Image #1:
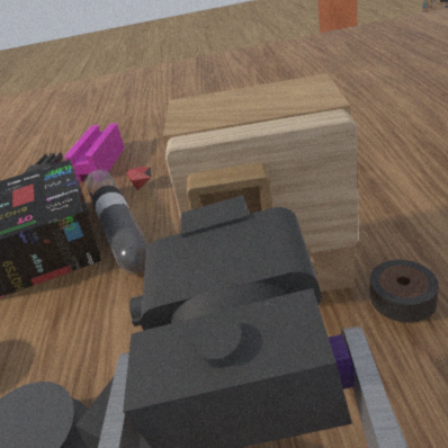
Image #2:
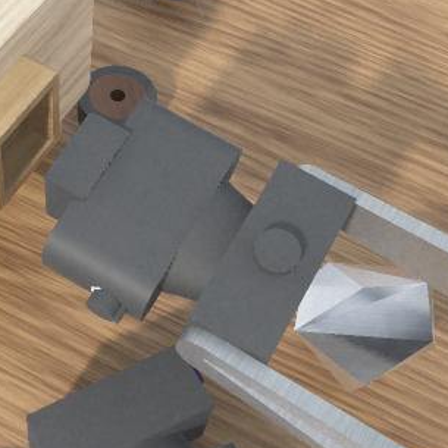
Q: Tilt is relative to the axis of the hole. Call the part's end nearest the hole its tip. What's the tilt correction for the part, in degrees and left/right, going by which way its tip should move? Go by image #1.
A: 2° right

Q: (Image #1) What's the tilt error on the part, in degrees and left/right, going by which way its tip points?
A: 2° left

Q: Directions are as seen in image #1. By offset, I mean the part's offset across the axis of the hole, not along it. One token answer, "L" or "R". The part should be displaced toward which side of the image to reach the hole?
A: R

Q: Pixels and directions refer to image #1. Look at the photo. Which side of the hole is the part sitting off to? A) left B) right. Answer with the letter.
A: A

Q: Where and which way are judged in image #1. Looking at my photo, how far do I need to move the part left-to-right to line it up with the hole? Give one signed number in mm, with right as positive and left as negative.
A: +5.4 mm

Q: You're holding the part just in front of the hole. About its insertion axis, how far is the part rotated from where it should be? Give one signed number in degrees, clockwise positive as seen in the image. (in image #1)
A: -8°

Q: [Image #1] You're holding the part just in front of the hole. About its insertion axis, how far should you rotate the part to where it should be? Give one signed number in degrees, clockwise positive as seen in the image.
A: +8°

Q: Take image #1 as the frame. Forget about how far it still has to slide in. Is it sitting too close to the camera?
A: Yes

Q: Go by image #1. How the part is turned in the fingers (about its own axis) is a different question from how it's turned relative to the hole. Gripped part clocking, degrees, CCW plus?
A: +8°

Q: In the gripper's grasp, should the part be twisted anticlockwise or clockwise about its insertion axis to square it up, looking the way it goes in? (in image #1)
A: Clockwise

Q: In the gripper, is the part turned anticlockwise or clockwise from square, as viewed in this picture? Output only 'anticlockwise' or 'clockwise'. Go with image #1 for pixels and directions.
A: anticlockwise

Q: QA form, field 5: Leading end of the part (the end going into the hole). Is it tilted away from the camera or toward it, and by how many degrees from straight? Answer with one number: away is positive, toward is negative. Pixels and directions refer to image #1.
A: -4°

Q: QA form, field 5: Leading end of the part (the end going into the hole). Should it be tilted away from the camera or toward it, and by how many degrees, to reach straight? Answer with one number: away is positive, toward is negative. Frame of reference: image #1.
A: 4°
